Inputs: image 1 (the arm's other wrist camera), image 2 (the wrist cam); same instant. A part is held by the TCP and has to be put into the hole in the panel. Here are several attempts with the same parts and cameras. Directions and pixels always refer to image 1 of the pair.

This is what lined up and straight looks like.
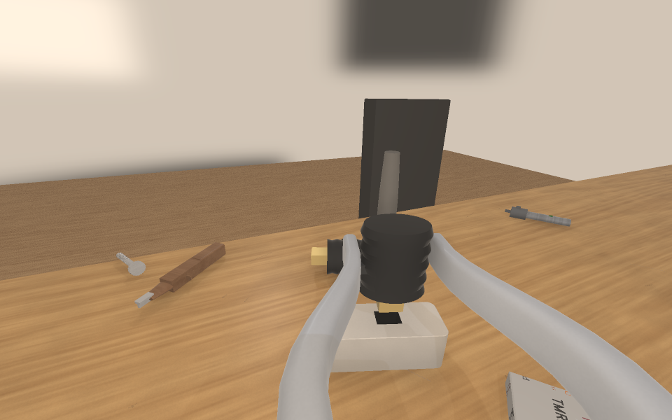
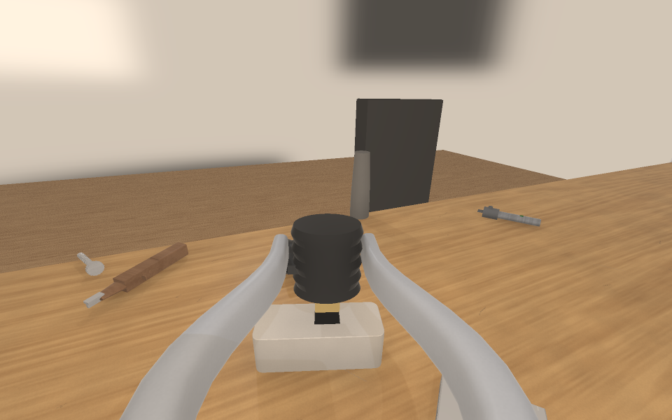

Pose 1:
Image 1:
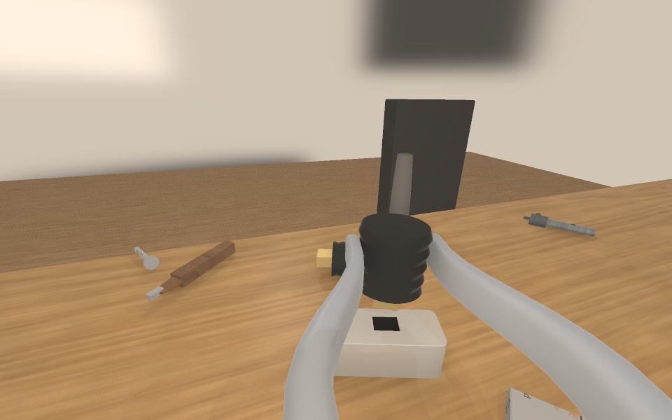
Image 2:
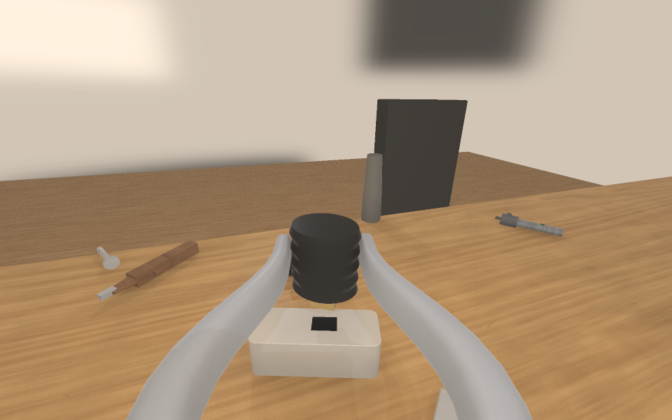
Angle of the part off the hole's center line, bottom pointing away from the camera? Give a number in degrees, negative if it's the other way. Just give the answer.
4
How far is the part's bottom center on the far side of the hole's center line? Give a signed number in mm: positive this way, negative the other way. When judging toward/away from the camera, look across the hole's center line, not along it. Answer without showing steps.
5.8
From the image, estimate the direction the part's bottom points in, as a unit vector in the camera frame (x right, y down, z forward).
[-0.02, 0.89, 0.45]

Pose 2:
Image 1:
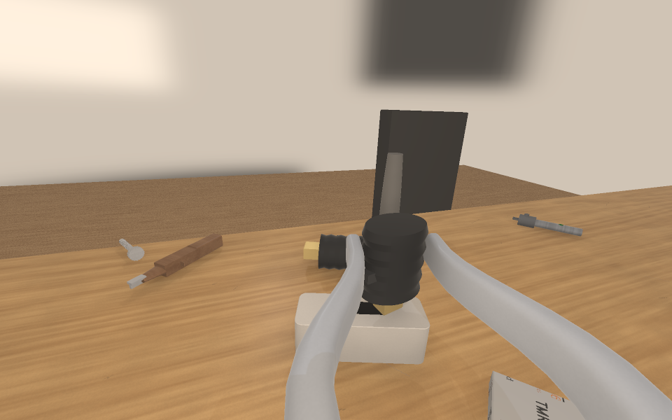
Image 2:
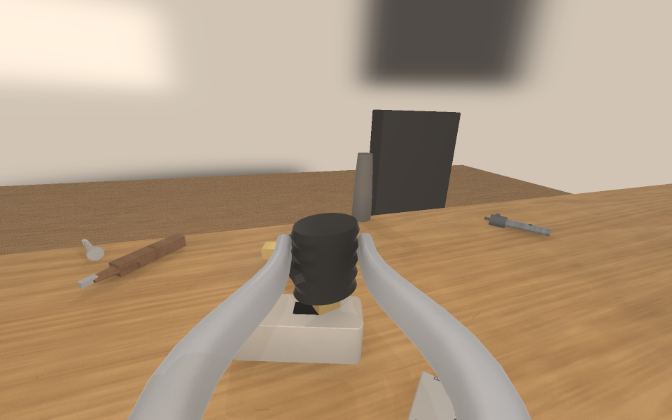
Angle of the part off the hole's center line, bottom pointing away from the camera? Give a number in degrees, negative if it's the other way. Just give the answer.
2
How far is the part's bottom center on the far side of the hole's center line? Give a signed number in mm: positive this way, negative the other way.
3.2
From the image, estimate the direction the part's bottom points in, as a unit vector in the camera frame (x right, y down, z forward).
[-0.01, 0.93, 0.38]

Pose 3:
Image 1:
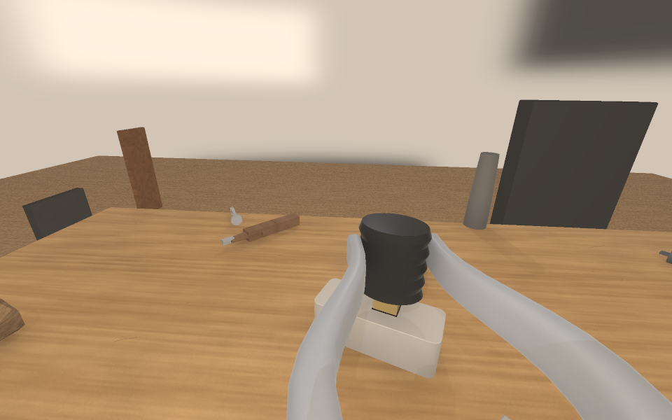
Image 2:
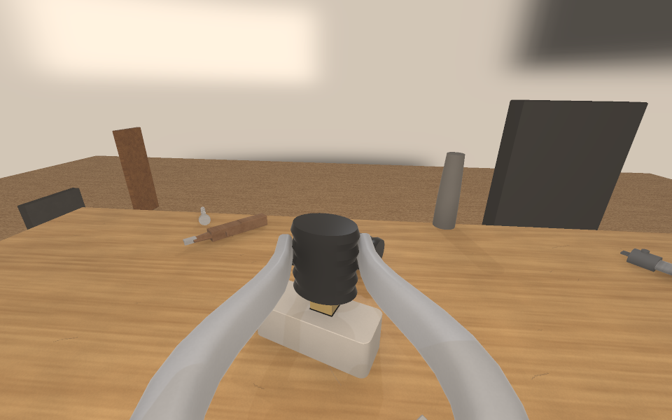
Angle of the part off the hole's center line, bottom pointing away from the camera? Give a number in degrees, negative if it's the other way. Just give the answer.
0
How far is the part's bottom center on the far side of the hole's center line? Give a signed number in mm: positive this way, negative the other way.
0.1
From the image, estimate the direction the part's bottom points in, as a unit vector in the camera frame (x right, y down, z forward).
[-0.01, 0.93, 0.37]

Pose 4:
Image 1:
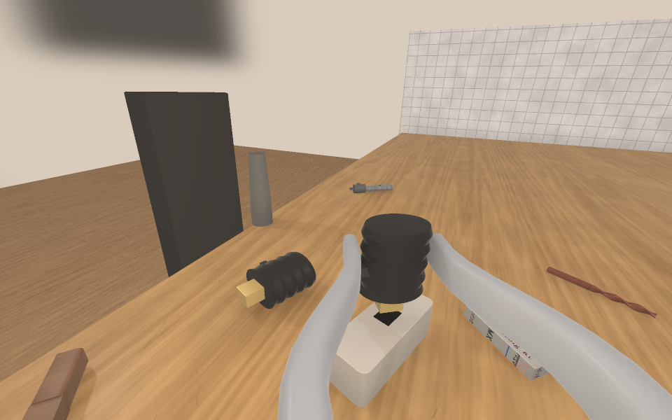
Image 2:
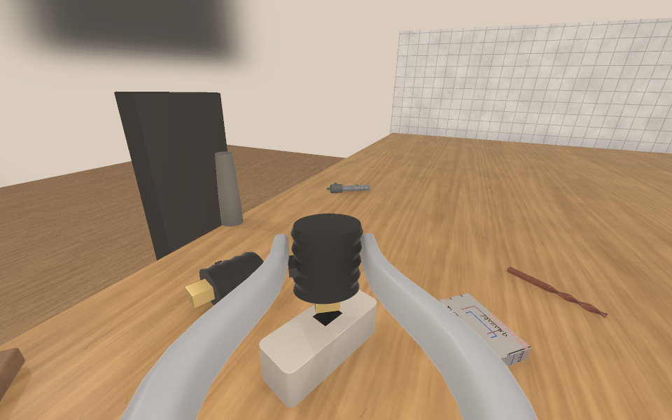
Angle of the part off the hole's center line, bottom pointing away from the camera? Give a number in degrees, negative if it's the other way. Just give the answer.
0
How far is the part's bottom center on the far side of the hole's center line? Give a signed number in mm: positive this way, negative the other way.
-1.8
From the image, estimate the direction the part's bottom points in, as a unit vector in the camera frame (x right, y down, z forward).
[-0.02, 0.92, 0.38]

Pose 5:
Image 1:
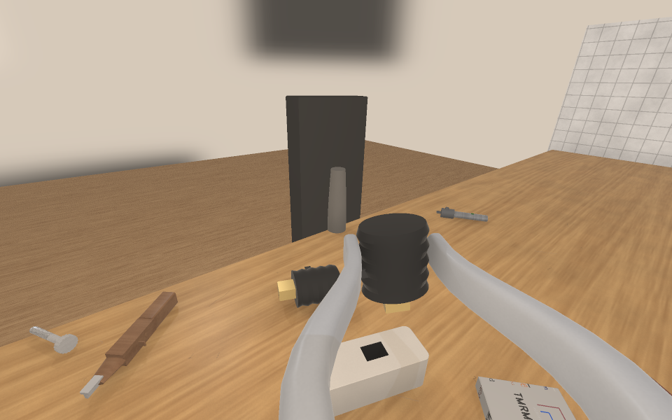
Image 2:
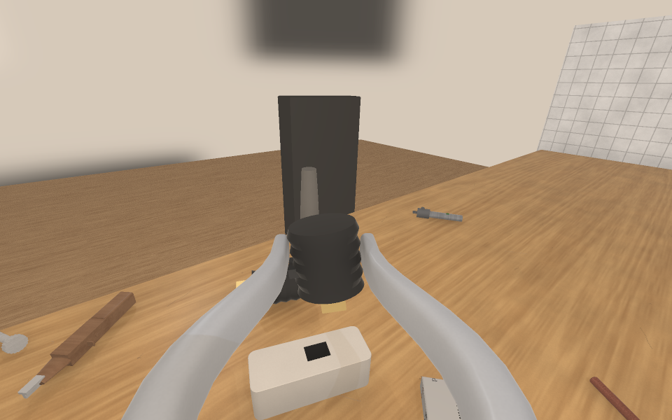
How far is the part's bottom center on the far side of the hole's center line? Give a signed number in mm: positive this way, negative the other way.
3.1
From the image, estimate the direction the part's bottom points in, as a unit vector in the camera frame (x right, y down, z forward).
[0.11, 0.92, 0.37]
